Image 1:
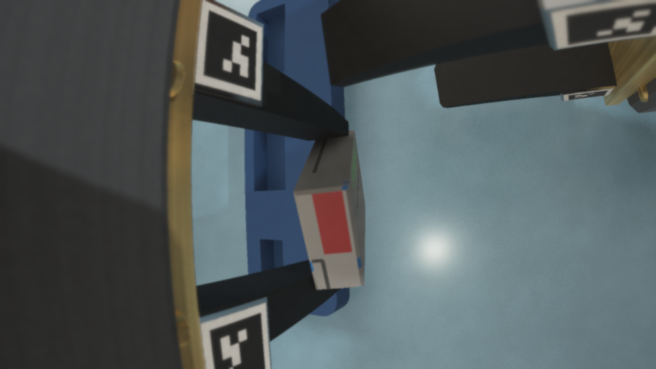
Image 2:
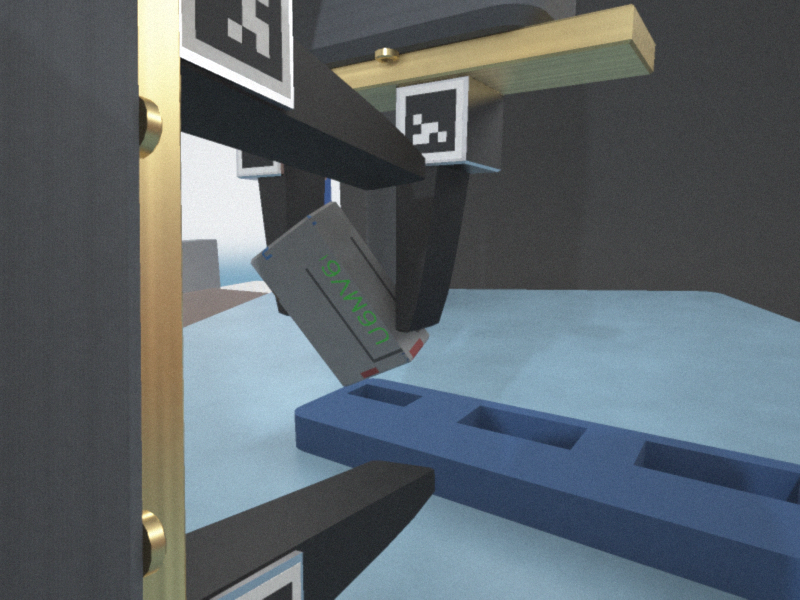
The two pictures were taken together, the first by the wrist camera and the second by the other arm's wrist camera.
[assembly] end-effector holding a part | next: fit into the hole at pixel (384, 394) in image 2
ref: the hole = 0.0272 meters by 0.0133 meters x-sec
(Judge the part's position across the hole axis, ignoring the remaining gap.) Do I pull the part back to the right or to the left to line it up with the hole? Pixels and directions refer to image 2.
left

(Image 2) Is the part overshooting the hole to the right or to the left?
right

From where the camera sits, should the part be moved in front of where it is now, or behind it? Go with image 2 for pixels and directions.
behind

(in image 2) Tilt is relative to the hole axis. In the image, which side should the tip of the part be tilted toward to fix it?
Left

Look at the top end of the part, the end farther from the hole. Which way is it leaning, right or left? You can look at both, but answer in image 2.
Left
